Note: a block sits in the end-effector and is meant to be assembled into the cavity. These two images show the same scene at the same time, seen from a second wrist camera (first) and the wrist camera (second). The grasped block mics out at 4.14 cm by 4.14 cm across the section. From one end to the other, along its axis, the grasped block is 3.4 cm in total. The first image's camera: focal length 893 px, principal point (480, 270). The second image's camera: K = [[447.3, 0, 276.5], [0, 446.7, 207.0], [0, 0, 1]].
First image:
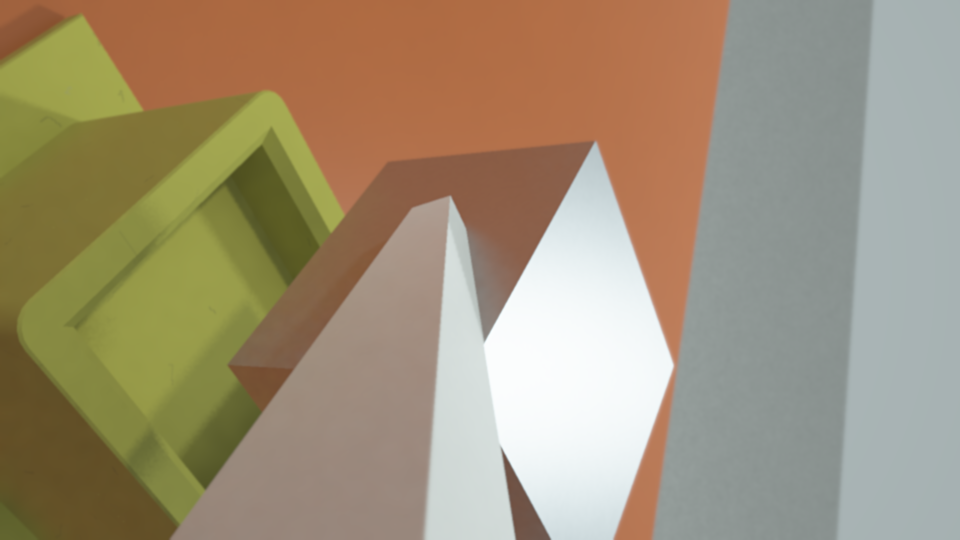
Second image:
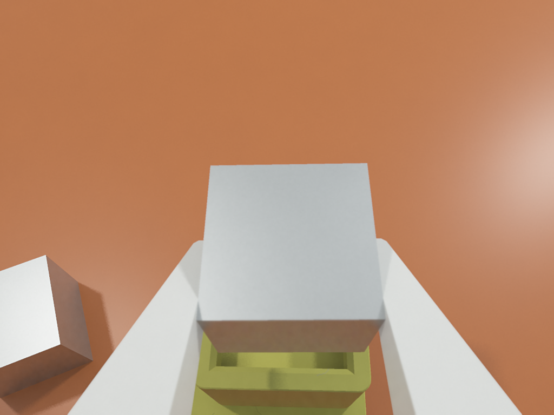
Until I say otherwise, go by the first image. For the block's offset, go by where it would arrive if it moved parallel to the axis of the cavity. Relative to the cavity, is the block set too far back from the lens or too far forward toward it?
Too far back from the lens, 1 mm.
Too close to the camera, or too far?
Too far.
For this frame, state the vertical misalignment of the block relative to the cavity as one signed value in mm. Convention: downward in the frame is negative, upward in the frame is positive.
-3 mm
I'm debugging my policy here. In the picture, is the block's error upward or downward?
Downward
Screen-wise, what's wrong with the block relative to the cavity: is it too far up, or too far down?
It's too far down on the screen.
